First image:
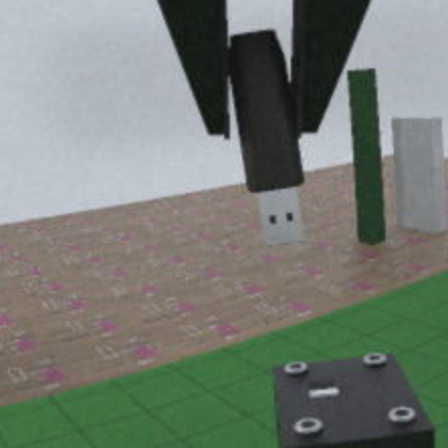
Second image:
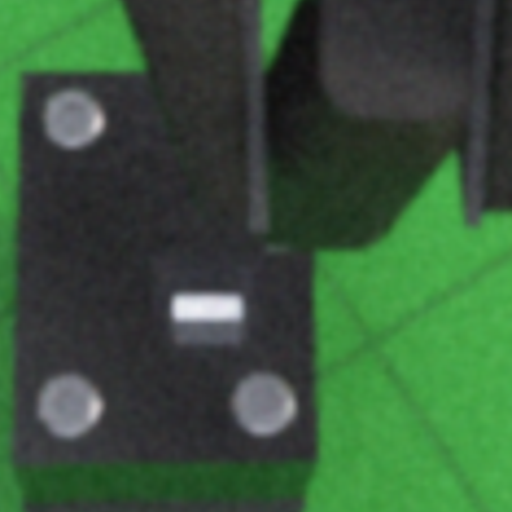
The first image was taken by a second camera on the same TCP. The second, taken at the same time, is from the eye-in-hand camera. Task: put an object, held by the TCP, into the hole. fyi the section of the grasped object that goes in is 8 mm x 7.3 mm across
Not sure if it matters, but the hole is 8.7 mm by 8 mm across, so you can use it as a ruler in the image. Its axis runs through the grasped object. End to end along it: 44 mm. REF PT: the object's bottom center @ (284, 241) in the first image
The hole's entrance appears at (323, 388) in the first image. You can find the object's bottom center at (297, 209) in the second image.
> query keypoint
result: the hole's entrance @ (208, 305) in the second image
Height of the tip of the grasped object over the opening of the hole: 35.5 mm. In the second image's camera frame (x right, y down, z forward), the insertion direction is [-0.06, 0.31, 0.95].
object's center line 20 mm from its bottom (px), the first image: (269, 148)
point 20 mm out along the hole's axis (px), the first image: (319, 307)
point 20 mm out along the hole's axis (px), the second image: (213, 253)
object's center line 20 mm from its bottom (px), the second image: (334, 144)
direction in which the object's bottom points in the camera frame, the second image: [-0.13, 0.27, 0.95]
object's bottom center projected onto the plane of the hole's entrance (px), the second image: (273, 309)
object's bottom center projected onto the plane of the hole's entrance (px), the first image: (294, 390)
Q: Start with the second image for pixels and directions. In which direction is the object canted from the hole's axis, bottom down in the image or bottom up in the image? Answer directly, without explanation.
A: up
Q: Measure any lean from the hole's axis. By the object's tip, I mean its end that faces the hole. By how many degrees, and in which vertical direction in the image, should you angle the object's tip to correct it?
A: 2° down
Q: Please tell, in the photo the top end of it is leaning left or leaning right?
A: right
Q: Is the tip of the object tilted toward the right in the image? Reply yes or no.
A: no
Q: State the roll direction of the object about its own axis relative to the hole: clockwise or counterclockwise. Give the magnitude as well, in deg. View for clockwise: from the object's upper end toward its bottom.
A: 0 degrees
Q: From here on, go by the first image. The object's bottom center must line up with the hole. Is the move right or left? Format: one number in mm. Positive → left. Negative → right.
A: -6.5
